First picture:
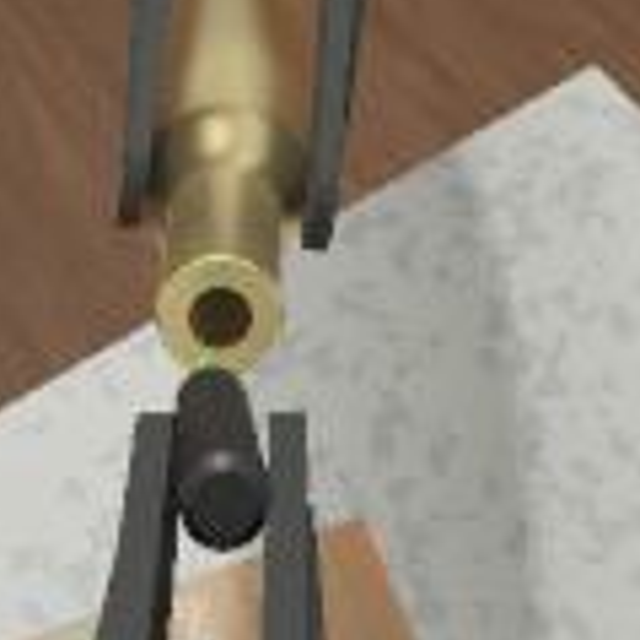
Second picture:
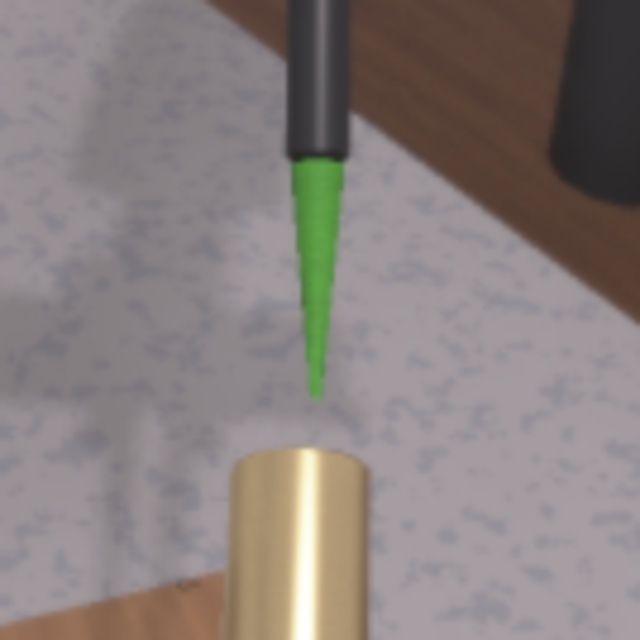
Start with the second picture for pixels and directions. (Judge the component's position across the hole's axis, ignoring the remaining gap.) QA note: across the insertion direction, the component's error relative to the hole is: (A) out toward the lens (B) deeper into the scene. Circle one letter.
B
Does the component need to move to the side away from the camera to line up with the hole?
No
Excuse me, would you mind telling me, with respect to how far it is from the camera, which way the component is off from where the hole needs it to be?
Too far from the camera
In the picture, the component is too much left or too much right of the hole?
Too much right
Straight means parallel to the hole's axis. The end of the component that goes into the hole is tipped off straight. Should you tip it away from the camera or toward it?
toward
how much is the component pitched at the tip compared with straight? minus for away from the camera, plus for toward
-18°
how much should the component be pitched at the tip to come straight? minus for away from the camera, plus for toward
+18°
